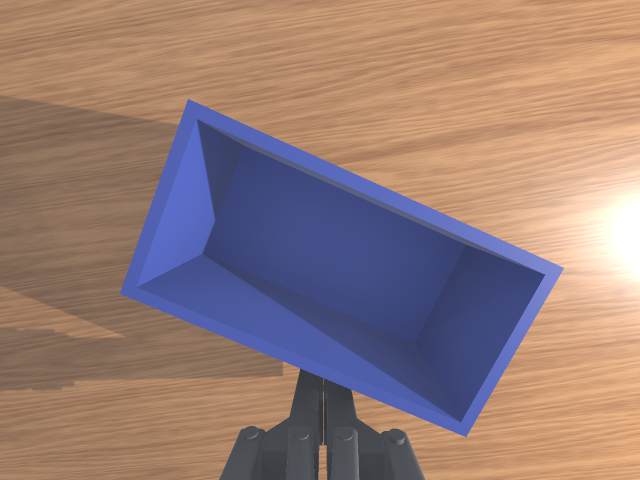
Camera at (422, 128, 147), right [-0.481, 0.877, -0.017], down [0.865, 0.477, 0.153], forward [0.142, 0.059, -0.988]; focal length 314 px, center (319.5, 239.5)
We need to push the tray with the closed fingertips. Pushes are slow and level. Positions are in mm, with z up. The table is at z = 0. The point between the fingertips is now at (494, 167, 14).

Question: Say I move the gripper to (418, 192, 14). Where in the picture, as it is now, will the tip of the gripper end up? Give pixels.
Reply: (459, 257)

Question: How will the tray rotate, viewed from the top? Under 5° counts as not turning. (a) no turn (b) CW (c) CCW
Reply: c
